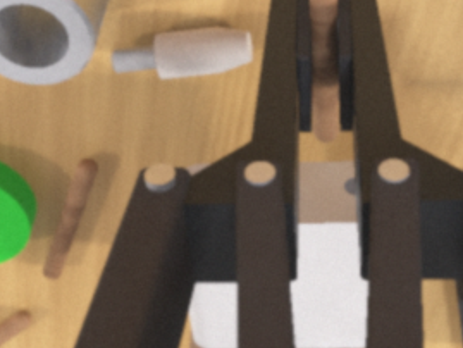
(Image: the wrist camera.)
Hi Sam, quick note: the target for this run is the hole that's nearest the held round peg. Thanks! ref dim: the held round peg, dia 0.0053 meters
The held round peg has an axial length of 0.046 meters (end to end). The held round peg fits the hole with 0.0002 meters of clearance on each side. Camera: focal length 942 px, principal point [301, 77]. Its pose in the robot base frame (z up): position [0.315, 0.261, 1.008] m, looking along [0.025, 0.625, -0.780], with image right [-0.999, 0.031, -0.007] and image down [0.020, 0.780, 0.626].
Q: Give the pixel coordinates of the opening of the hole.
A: [356, 186]
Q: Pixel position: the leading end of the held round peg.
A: [326, 139]
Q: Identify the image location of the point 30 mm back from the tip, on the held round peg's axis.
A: [323, 24]
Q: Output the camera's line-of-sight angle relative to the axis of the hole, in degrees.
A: 45 degrees
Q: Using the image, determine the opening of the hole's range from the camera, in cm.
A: 20.9 cm
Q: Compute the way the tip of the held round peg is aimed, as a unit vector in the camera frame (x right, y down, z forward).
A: [0.03, 0.78, 0.63]
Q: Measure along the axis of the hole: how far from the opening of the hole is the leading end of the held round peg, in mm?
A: 12 mm
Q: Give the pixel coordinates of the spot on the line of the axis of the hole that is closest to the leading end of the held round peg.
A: [357, 144]
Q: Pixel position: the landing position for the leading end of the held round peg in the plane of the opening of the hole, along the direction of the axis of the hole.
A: [326, 180]
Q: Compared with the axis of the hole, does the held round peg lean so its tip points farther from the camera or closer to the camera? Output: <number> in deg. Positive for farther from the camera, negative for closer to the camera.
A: 0
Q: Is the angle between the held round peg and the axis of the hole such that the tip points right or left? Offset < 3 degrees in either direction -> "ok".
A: ok
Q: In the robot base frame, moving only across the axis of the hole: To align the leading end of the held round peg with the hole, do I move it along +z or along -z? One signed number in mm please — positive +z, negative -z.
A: 2
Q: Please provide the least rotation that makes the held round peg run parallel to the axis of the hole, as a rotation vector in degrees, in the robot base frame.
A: [0, 0, 0]
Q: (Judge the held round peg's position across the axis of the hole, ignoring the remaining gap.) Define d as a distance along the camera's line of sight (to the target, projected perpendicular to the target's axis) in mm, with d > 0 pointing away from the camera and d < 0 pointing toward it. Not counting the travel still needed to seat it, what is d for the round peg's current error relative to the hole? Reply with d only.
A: 2
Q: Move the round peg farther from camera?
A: No
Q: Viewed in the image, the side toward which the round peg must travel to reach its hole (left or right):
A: Right
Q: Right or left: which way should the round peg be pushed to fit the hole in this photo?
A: It should be pushed to the right.
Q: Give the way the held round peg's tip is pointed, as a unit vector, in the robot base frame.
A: [0.00, 1.00, 0.00]
